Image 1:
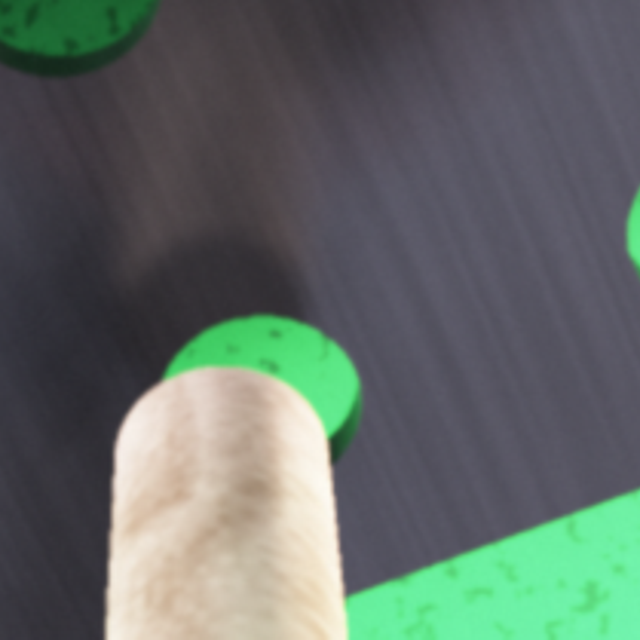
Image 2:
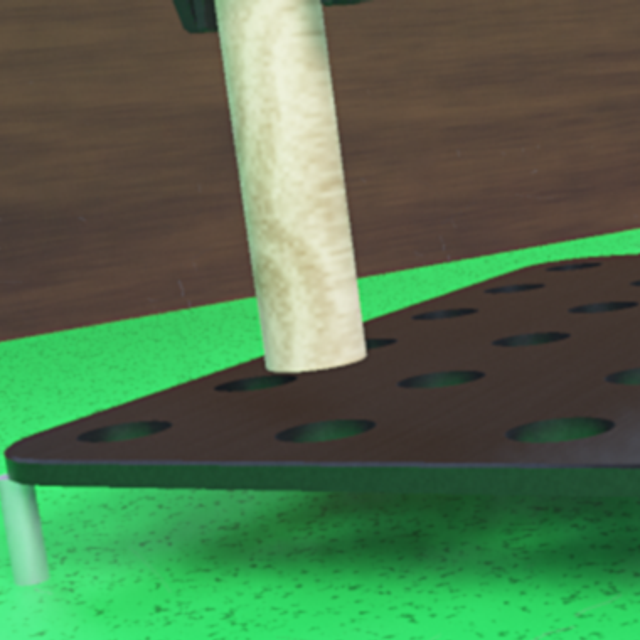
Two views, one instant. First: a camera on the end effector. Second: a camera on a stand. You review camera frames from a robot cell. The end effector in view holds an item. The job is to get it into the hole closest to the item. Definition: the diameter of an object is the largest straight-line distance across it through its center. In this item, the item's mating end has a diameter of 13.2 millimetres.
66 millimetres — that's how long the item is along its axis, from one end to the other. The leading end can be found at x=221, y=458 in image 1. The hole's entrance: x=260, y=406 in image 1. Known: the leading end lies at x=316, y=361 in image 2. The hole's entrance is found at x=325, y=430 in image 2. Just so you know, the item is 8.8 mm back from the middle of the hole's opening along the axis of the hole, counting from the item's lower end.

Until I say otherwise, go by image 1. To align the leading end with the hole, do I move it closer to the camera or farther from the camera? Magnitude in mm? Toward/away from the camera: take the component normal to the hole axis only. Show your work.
Image 1: leading end at x=221, y=458, hole at x=260, y=406
Image 2: leading end at x=316, y=361, hole at x=325, y=430
Let g be the gap along the axis, d the offset away from image 1's camera, and s the offset to the right in image 1
s ≈ -2.6 mm
In image 1 it looks 3.0 mm out along the axis: 0.53 g + 0.85 d + 0.01 s = 3.0
In image 2 it looks 9.2 mm out along the axis: 0.98 g - 0.12 d - 0.15 s = 9.2
Solving: g = 8.8 mm, d = -1.9 mm
Answer: 1.9 mm farther
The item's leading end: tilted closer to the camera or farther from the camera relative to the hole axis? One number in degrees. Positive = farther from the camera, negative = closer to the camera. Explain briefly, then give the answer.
Leading end at x=221, y=458
10 mm back along its center line: x=224, y=556
If it were straight, that would be at x=224, y=555
The difference has a component of 1.2 px farther from the camera
At about 14.5 px/mm, that's 1.2 / 14.5 = 0.1 mm
Its rear end leans asin(0.1 / 10) = 1° that way, so its leading end points closer to the camera
Answer: -1
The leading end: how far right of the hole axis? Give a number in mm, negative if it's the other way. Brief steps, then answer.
Leading end at x=221, y=458, hole at x=260, y=406
Gap along the axis ≈ 8.8 mm
Pushed straight in, it lands at x=220, y=383
Its miss has a component of 39.4 px left
Scale that way ≈ 15.0 px/mm
Offset = 39.4 / 15.0 = 2.6 mm
Answer: -2.6
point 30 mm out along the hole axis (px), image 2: x=296, y=201
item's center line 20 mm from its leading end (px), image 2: x=296, y=210
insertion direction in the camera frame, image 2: [0.11, 0.98, 0.18]
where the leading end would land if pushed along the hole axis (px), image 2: x=324, y=425
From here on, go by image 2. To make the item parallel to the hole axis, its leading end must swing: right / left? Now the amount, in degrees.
0°
